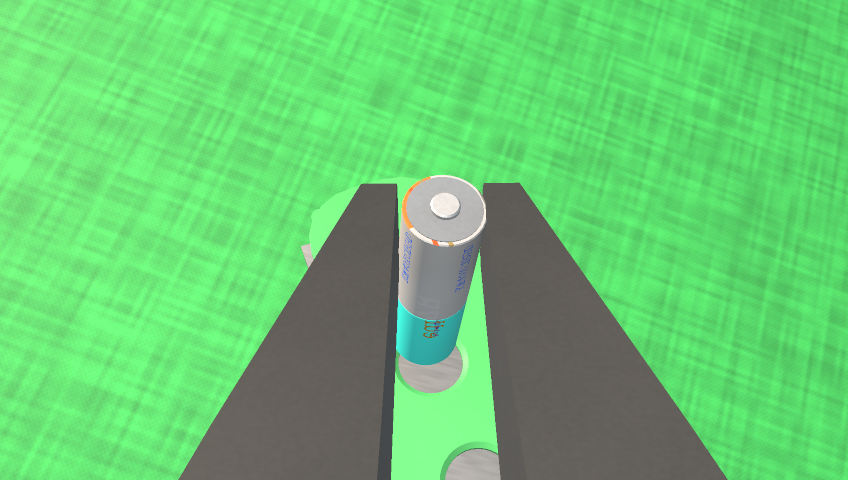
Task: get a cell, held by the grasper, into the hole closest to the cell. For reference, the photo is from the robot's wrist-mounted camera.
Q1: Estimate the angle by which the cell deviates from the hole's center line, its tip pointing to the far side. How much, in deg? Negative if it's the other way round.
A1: 1
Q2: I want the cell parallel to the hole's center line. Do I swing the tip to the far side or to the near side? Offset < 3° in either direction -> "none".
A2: none
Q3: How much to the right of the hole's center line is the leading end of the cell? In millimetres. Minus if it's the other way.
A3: -2
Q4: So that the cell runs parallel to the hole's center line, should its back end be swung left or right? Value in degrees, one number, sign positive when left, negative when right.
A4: 1
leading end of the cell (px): (424,335)
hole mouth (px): (430,361)
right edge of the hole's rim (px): (463,365)
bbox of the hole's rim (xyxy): [398, 331, 463, 391]
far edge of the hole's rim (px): (434,331)
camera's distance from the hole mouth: 18.0 cm
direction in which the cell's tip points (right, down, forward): [-0.07, 0.53, 0.85]
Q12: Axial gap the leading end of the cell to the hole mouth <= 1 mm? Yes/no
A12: no
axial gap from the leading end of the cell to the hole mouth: 13 mm
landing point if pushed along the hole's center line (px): (421,360)
